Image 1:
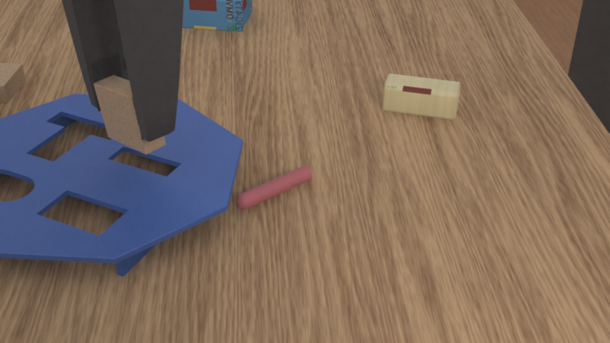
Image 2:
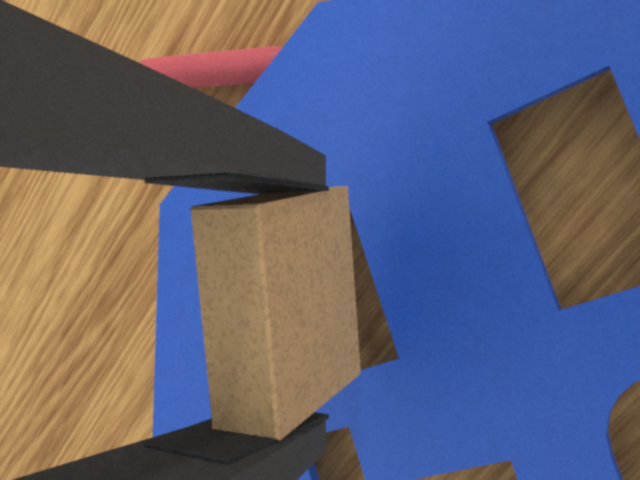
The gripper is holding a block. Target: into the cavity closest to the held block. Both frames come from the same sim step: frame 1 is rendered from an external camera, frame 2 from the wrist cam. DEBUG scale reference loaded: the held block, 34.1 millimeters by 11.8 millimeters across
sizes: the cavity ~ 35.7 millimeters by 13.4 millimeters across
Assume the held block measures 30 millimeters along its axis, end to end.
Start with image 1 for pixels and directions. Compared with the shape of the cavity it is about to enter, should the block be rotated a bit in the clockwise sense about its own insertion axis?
No
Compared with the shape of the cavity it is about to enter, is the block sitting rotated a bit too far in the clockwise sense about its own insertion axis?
Yes
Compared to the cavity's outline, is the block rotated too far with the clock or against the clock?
with
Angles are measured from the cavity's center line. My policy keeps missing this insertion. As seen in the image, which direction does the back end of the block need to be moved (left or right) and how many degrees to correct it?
Right, 7 degrees
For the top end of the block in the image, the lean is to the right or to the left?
left
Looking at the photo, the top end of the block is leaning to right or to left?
left
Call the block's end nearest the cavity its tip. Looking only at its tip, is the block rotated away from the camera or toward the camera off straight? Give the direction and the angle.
Toward the camera, 6°
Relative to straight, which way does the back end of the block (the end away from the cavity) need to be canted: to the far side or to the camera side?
Camera side
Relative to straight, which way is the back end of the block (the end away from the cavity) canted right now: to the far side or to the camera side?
Far side
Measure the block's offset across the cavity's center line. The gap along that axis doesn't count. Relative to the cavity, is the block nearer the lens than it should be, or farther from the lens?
Nearer
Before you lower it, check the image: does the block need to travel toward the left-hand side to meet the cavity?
No
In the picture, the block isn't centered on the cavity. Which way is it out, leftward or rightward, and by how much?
Leftward, 2.7 mm
